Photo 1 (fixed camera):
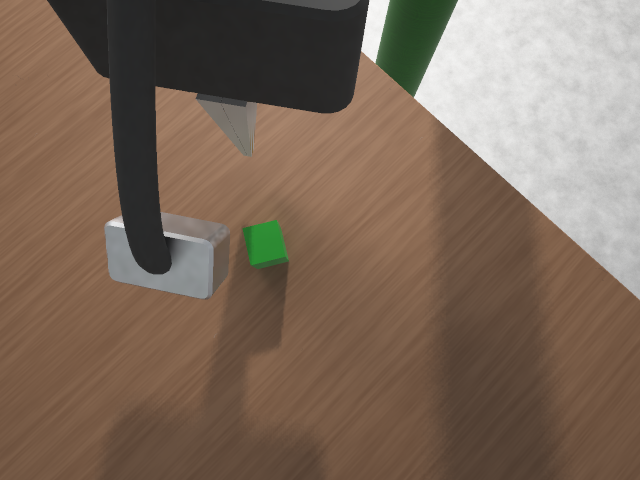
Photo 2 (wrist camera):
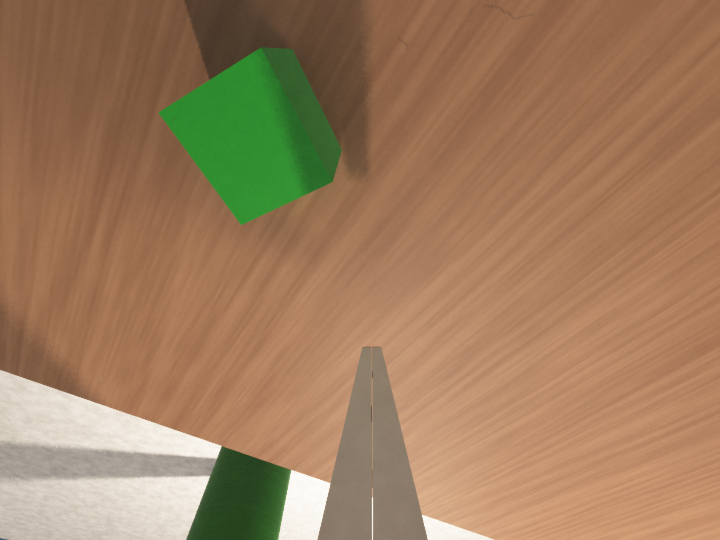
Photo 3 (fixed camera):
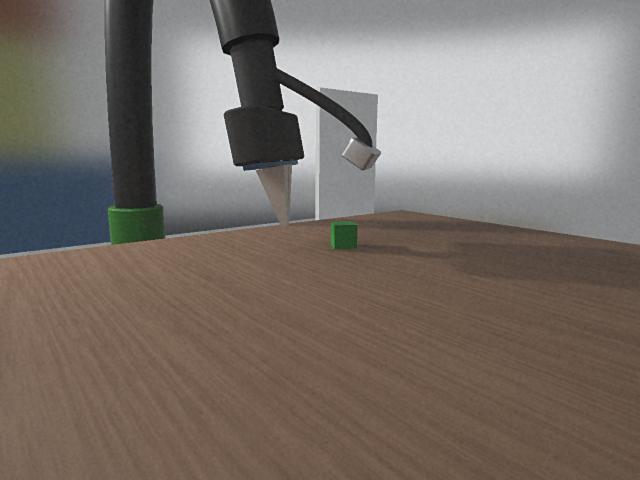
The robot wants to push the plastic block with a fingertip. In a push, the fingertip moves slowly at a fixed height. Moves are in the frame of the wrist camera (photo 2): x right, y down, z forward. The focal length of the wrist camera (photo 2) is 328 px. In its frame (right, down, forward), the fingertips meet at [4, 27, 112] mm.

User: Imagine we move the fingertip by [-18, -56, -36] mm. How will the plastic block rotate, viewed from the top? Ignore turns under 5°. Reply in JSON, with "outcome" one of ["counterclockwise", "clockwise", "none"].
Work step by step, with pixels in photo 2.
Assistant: The push goes from [371, 350] to [301, 147].
In photo 2, it goes mostly up.
The center of mass is at [267, 134]. Projected to the push's height, it's at [255, 144].
The push's line passes right of the center of mass.
Pushing up, right of the center of mass, turns it counterclockwise.
Answer: {"outcome": "counterclockwise"}

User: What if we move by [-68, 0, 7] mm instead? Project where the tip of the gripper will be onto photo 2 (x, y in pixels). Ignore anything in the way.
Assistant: [184, 345]

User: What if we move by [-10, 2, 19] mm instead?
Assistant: [344, 342]

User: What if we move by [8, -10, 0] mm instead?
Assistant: [396, 321]
